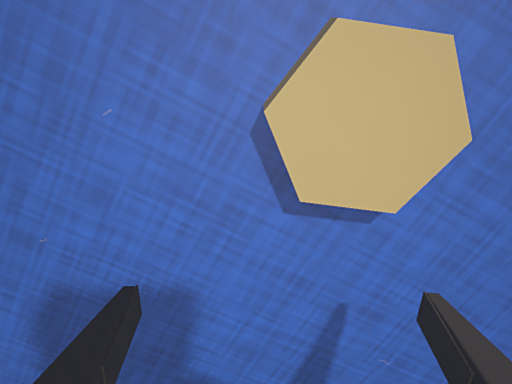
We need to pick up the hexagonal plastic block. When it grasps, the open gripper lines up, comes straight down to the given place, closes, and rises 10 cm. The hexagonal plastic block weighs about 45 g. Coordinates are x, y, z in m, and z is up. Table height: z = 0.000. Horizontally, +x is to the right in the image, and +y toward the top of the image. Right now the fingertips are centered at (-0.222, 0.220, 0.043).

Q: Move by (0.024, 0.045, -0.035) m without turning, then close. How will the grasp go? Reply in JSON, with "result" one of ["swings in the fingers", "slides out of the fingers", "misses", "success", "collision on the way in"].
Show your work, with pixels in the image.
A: Open fingertips: (214, 143) and (469, 149)
Their height above the table: 0.008 m
Way in: clear.
The fingers overlap it by 0.005 m from their tips.
Width at the pads: 0.071 m
Once gripped, the pads press on it about 10° from head-on.
Weight: about 45 g
Center of mass: (364, 121), 0.009 m horizontally from the middle of where it's gripped
The pads can hold that.
Answer: {"result": "success"}

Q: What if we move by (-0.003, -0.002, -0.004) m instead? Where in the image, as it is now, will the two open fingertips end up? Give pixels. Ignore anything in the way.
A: (135, 296) and (405, 302)

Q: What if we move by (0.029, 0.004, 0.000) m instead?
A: (222, 291) and (504, 298)

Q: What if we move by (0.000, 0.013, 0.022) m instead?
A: (112, 318) and (457, 325)
